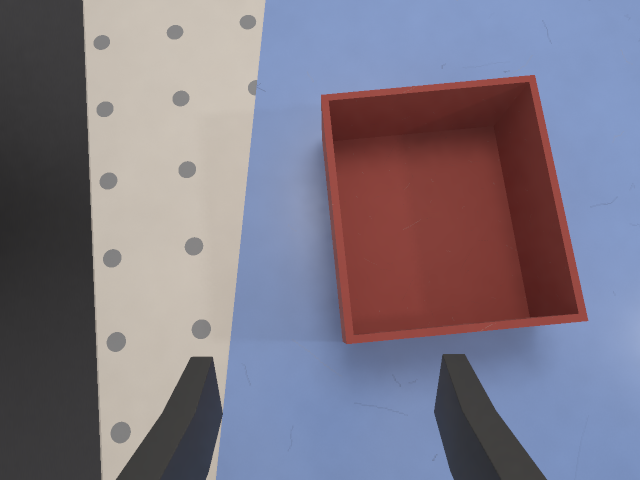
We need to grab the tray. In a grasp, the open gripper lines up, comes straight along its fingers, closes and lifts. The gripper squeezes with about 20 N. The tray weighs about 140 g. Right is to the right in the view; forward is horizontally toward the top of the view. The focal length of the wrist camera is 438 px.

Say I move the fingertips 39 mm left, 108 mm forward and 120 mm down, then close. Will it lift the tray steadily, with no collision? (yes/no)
no

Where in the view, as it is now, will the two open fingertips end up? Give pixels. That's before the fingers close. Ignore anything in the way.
(210, 178) and (316, 177)

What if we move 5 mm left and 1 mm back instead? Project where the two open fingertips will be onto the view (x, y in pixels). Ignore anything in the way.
(200, 391) and (420, 389)

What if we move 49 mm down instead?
(247, 372) and (407, 370)
